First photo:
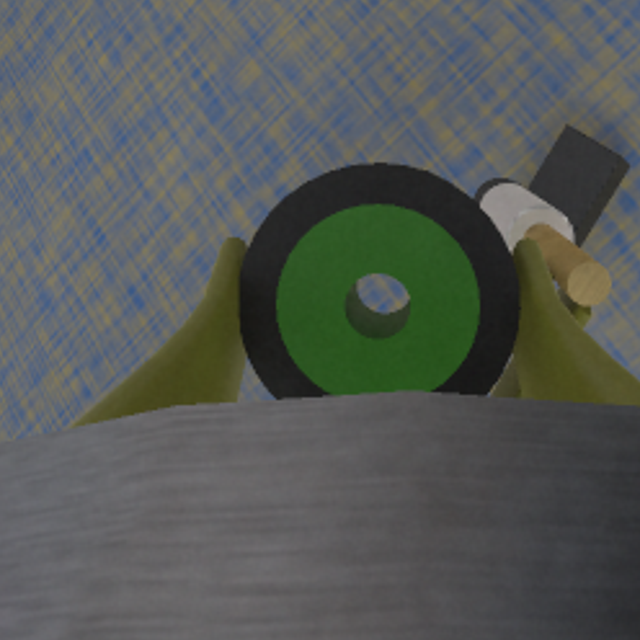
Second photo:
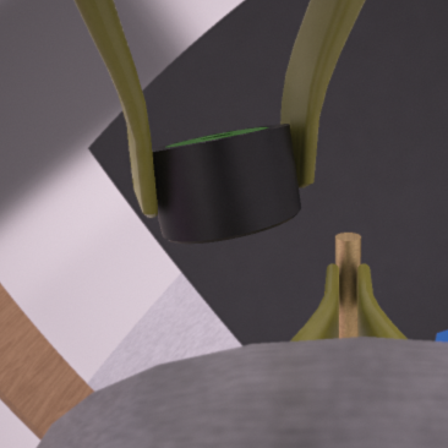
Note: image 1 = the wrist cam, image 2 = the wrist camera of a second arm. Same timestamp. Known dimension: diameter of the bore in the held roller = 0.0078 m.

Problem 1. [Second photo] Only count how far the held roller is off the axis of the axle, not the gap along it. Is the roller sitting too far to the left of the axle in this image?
Yes

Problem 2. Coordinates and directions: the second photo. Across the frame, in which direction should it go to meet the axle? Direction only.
right

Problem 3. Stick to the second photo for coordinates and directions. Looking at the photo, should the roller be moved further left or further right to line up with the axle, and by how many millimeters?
Further right, 29.1 mm

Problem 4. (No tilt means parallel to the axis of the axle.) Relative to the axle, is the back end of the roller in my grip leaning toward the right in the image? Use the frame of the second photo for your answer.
No

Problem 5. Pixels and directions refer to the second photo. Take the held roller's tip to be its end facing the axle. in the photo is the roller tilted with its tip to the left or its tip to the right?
right

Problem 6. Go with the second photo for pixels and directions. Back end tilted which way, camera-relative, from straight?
Away from the camera.

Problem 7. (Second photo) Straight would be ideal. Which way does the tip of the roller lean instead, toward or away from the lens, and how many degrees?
Toward the lens, 3°

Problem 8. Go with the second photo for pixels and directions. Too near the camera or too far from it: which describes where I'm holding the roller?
Too near the camera.

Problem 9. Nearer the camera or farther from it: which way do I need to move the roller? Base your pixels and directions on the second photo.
Farther from it.

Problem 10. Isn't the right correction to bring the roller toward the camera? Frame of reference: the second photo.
No
